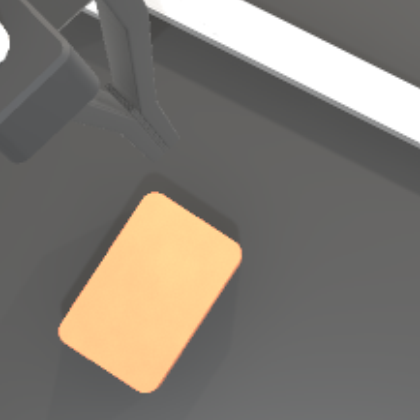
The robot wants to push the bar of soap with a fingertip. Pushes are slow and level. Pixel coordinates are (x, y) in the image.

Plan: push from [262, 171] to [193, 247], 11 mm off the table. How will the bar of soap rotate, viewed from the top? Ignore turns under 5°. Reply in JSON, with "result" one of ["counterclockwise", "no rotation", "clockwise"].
{"result": "no rotation"}
